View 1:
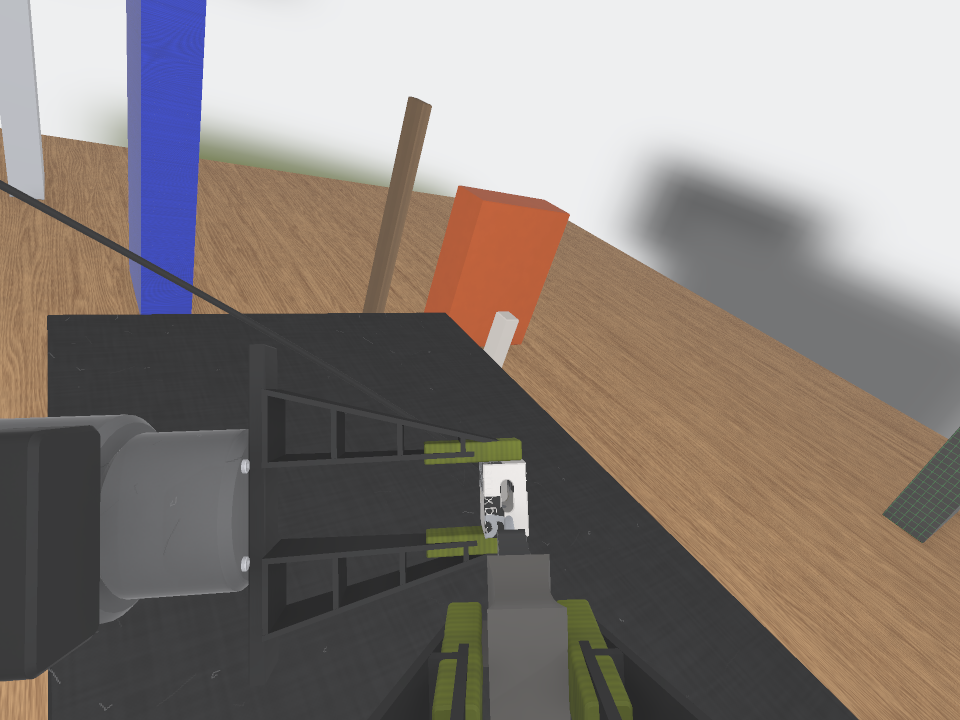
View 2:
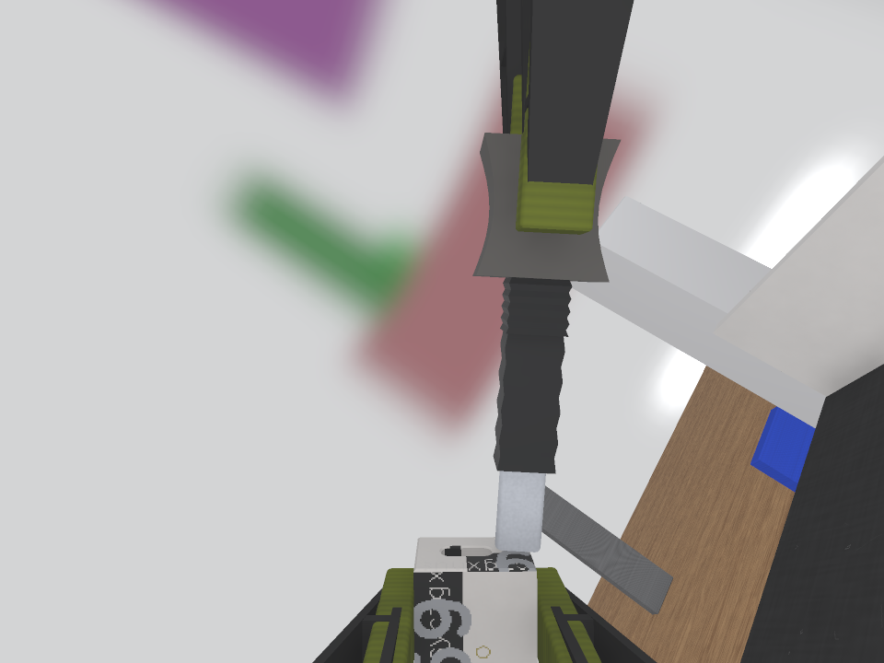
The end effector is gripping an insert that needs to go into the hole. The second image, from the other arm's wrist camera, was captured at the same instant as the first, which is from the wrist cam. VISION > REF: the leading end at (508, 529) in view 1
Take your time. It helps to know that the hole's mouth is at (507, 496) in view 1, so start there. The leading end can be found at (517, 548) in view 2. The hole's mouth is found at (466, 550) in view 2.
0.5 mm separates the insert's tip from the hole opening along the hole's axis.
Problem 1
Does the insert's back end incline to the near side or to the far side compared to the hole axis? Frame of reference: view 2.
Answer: Near side
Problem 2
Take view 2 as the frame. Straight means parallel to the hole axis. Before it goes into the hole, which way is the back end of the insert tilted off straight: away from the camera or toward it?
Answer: The back end is tilted 4° toward the camera.
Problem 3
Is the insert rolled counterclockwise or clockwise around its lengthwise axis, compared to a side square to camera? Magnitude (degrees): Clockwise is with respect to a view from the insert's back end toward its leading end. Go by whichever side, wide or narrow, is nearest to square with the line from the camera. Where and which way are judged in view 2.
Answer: Counterclockwise, 10°
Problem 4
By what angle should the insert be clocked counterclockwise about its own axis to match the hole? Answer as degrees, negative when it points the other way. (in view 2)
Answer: 0
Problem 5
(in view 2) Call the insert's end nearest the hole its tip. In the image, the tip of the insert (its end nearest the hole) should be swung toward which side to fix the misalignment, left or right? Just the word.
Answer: right
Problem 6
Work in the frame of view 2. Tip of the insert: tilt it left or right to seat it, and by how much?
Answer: Right by 4°
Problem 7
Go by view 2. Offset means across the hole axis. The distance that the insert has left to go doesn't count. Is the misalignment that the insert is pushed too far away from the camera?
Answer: Yes
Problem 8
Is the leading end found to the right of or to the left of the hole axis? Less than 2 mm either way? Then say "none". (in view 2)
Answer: Right
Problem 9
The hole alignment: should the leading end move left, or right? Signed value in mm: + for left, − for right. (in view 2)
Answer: 12
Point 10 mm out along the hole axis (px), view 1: (510, 501)
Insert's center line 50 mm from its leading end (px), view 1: (516, 586)
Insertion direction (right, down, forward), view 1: [-0.06, 0.07, 1.00]
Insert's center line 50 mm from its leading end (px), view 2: (531, 339)
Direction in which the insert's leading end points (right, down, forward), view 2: [-0.05, 0.99, 0.09]
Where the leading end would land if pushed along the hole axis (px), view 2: (517, 550)
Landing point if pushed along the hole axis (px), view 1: (508, 529)
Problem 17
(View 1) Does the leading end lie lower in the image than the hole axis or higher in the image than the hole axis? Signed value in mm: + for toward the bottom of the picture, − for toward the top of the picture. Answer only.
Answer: 12
